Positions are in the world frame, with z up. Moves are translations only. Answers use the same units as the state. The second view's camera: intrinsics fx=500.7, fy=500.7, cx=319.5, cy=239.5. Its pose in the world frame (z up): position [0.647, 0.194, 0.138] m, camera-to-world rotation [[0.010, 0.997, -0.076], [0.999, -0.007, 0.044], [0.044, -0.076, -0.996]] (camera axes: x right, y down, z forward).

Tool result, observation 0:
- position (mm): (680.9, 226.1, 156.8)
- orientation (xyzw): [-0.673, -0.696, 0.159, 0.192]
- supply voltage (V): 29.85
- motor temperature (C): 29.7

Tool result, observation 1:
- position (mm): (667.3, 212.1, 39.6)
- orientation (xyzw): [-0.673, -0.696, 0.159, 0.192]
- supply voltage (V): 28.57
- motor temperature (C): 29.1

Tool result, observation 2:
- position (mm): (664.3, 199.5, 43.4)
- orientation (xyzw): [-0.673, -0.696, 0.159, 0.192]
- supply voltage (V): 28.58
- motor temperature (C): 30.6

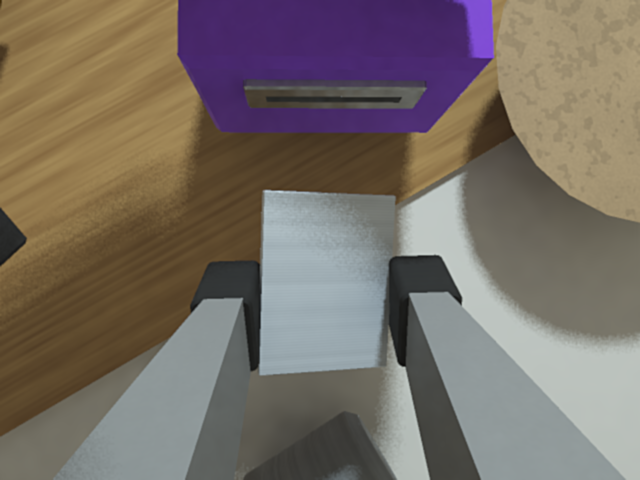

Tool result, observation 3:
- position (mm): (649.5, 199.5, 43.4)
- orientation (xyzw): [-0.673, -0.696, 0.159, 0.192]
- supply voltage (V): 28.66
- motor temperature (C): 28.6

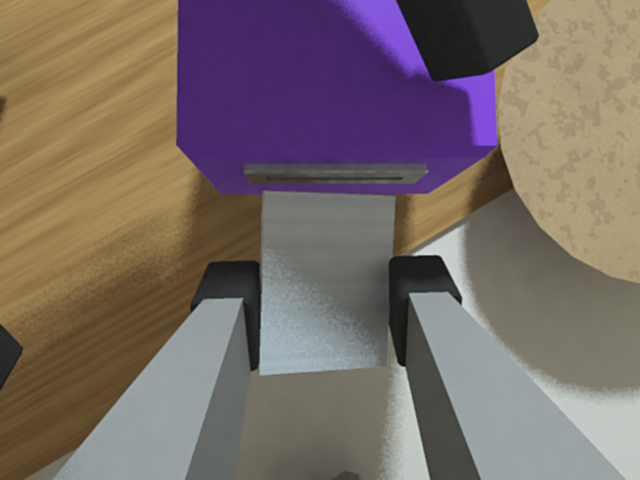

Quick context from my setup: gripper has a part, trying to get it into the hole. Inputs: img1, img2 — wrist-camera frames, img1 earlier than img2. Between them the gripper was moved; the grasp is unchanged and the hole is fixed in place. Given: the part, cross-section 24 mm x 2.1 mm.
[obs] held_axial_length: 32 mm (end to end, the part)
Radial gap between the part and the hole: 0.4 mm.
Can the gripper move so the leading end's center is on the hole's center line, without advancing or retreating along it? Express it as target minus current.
(0.0, 0.9, -2.8)
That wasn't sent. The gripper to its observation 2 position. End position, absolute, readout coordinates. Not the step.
(664.3, 199.5, 43.4)
